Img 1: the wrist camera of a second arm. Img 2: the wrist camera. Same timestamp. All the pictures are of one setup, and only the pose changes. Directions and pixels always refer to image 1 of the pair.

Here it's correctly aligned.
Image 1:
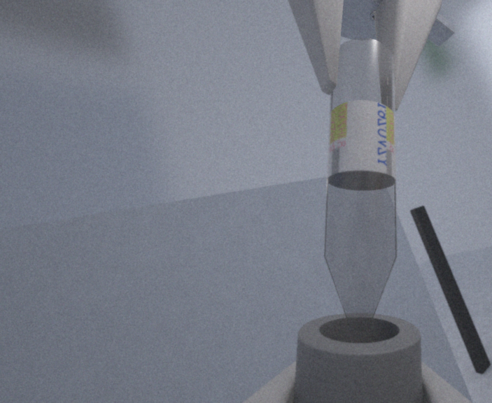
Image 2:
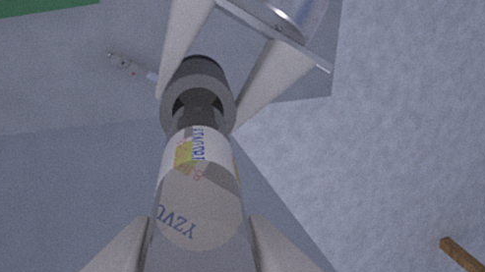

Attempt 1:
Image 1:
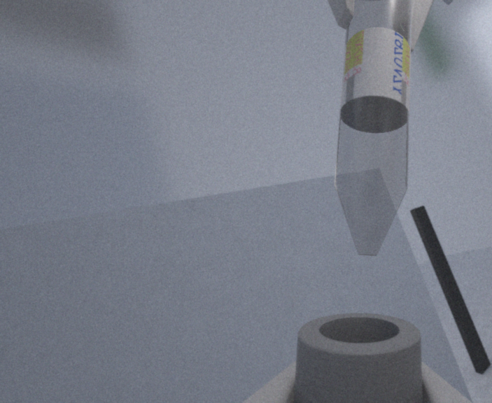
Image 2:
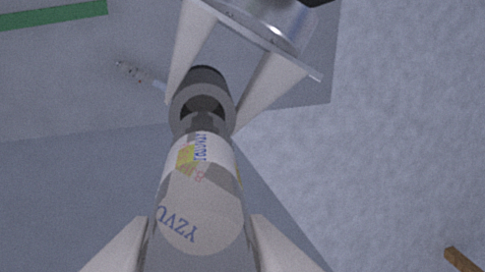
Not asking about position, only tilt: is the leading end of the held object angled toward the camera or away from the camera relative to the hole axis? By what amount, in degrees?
Away, 2°
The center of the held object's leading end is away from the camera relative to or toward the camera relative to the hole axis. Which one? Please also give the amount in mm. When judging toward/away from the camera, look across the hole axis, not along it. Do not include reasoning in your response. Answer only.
Toward, 4 mm
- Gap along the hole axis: 25 mm

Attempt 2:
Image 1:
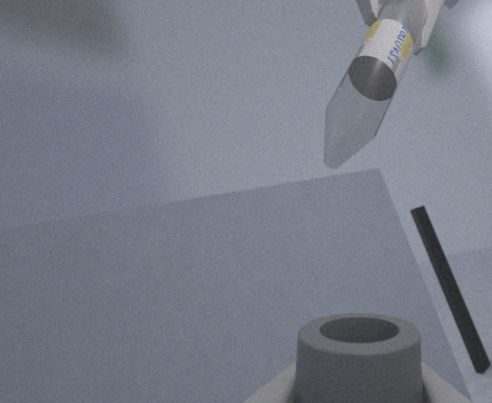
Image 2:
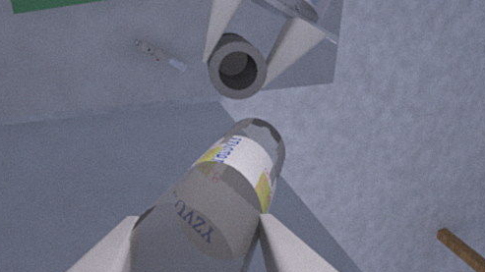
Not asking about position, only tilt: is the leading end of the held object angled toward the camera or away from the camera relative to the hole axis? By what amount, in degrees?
Toward, 5°
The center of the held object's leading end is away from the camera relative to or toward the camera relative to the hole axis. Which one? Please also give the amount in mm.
Away, 14 mm
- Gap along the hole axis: 64 mm
